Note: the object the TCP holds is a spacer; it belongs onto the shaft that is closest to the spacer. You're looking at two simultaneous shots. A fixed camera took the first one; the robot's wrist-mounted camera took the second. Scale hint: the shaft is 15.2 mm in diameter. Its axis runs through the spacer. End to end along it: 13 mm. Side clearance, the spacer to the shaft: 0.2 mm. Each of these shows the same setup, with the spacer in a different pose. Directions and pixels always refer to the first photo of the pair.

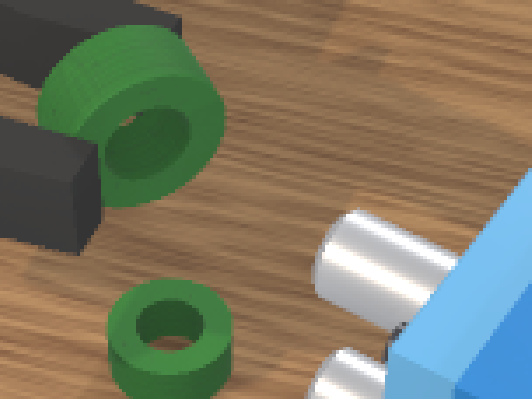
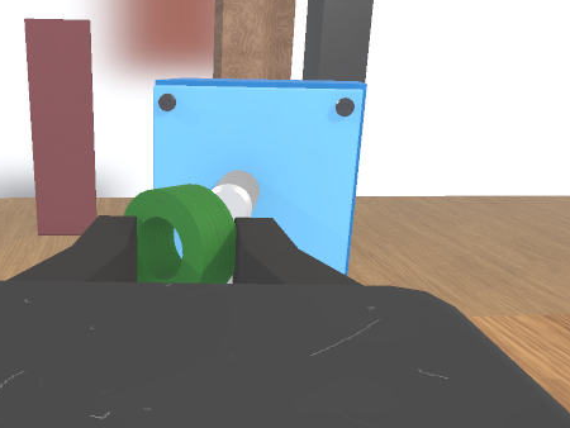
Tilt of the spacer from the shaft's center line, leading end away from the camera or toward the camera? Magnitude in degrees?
toward, 20°
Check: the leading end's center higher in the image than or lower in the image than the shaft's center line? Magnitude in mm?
higher, 2.5 mm
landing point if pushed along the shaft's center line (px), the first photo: x=343, y=236

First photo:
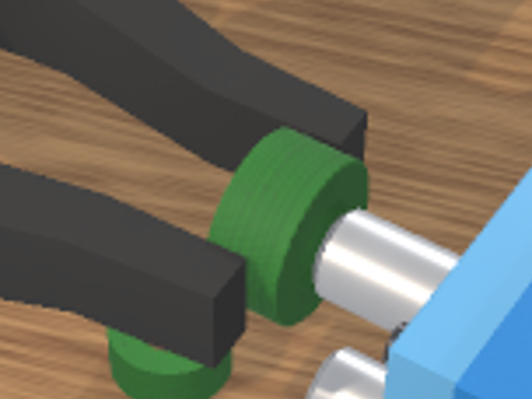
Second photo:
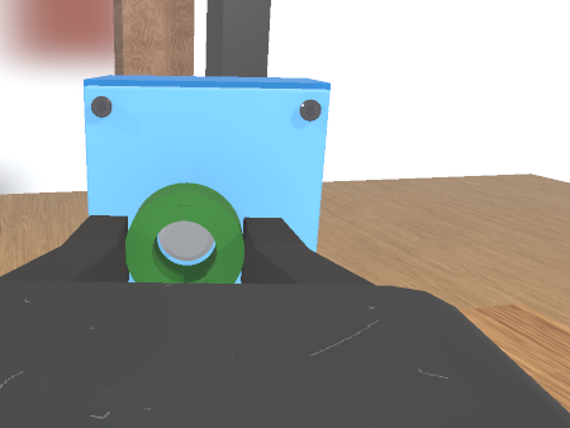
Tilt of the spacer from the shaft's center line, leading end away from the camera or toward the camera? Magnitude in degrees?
0°
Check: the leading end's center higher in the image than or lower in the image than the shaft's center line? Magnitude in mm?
lower, 0.1 mm
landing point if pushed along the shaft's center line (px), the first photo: x=332, y=249

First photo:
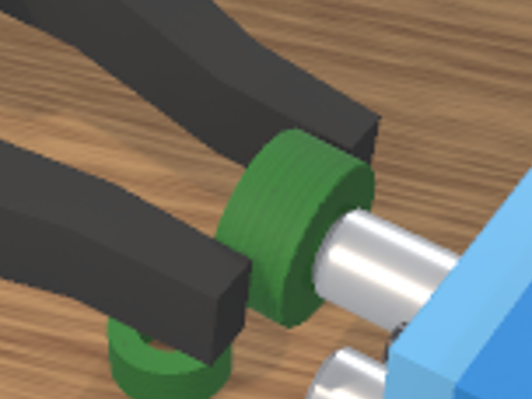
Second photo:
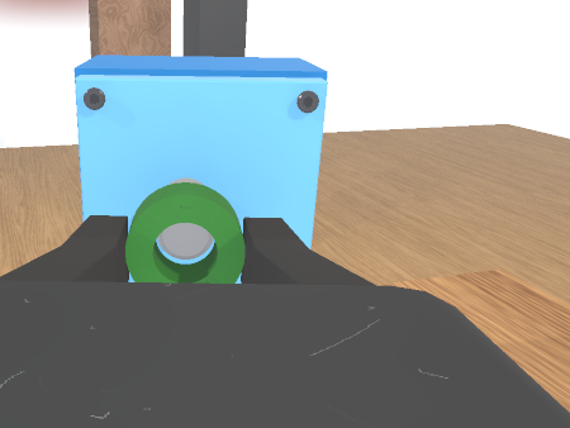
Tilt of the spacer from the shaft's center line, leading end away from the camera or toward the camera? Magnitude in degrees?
away, 2°
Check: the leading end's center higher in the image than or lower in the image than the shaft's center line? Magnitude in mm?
0.0 mm
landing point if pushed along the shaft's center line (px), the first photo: x=332, y=249

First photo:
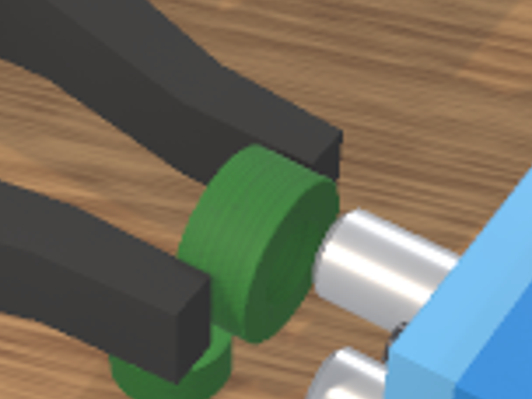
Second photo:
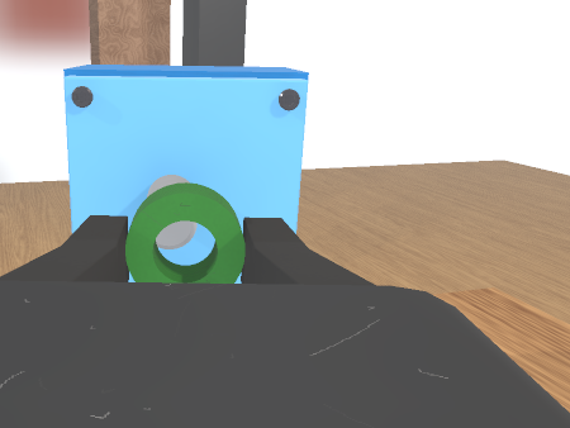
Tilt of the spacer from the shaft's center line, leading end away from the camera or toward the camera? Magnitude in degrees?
away, 1°
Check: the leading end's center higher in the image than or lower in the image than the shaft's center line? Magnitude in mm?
lower, 4.8 mm
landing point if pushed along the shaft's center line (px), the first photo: x=317, y=275

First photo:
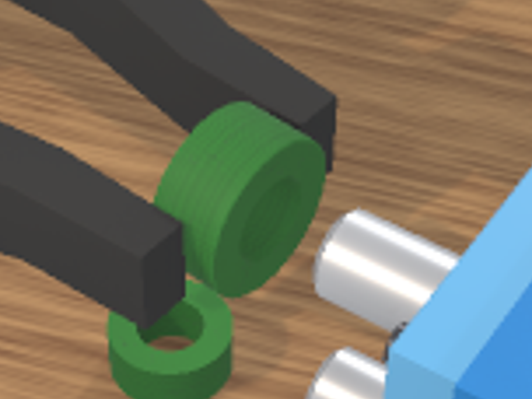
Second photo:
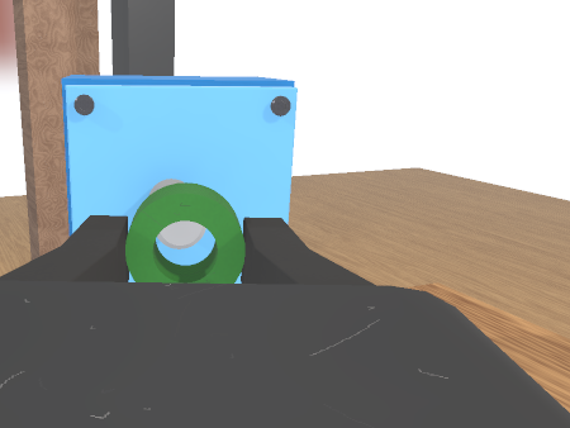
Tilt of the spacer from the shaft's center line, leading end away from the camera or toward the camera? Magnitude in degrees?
toward, 4°
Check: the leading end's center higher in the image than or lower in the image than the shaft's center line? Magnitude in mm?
lower, 0.1 mm
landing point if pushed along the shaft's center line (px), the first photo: x=332, y=250

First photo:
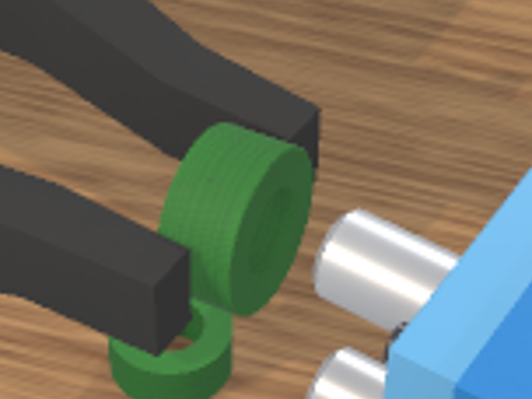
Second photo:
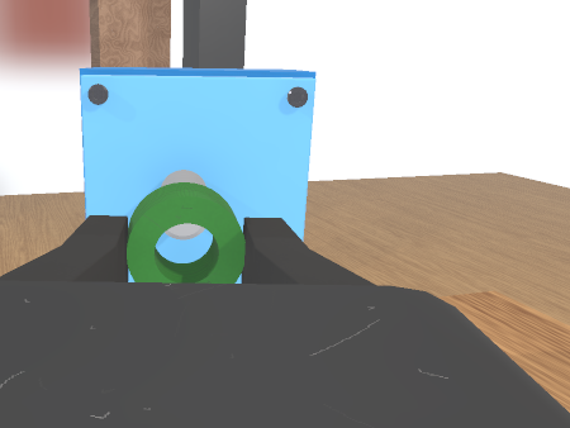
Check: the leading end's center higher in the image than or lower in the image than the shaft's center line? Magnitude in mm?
lower, 1.9 mm
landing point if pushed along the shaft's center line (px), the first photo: x=331, y=261
